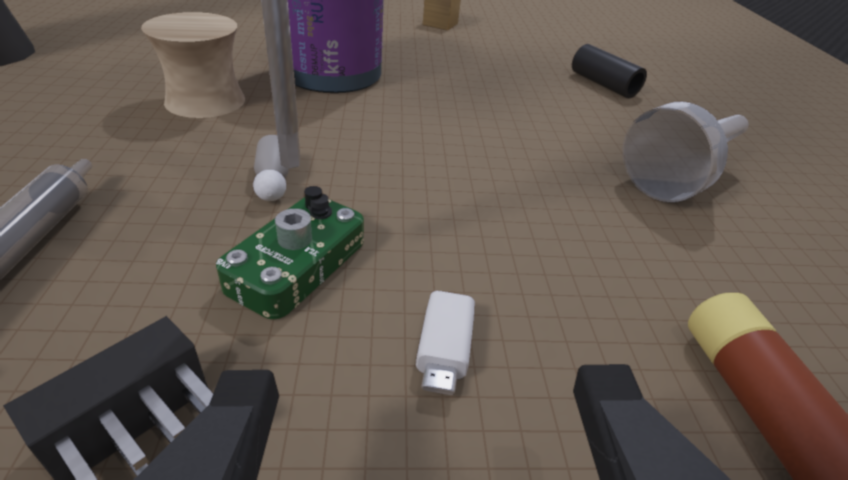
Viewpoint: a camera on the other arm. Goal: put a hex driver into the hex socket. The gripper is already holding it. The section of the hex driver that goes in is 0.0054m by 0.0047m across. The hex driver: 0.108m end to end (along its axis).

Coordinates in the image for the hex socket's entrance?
(293, 219)
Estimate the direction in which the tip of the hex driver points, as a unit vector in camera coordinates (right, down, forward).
[-0.08, 0.77, 0.64]
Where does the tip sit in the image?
(290, 164)
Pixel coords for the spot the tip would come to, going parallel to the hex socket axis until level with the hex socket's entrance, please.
(296, 224)
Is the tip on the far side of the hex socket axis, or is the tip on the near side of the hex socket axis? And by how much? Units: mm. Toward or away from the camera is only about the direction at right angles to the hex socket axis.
near side, 3 mm
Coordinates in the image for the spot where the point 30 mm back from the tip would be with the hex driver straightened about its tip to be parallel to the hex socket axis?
(279, 48)
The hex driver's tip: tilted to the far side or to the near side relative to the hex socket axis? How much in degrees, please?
0 degrees
